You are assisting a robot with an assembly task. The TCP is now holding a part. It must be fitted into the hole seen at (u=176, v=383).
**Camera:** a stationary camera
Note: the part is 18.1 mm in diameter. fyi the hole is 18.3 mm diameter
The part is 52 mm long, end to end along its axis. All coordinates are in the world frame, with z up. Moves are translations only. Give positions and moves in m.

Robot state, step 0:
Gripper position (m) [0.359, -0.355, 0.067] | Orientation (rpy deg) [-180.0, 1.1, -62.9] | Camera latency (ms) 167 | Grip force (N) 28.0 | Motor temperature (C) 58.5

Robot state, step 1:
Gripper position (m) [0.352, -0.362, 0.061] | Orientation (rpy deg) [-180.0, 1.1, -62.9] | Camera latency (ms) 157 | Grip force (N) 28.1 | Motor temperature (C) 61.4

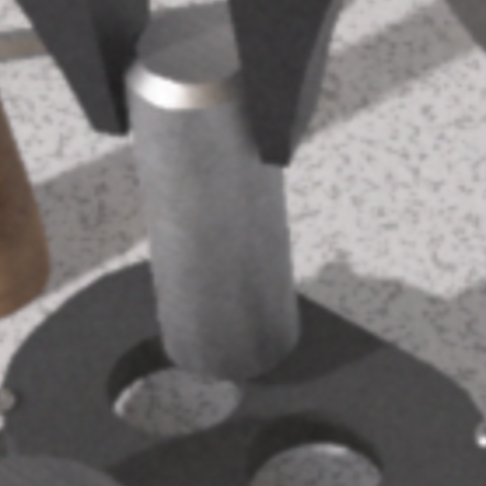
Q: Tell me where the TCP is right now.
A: [0.352, -0.362, 0.061]
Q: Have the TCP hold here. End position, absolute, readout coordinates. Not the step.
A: [0.352, -0.362, 0.061]
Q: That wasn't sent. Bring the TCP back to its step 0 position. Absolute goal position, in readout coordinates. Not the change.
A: [0.359, -0.355, 0.067]
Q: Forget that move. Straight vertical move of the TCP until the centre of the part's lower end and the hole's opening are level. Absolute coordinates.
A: [0.352, -0.362, 0.057]
